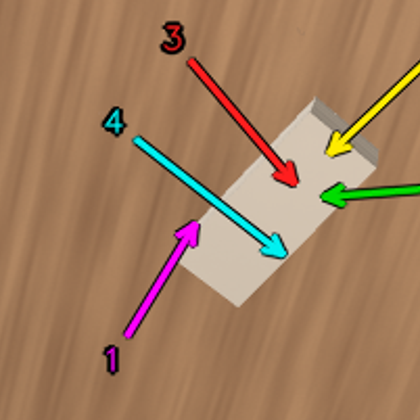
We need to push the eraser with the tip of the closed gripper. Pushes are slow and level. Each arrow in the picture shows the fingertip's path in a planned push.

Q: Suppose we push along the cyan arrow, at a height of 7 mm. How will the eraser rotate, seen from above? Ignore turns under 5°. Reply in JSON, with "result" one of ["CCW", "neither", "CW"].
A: {"result": "CCW"}
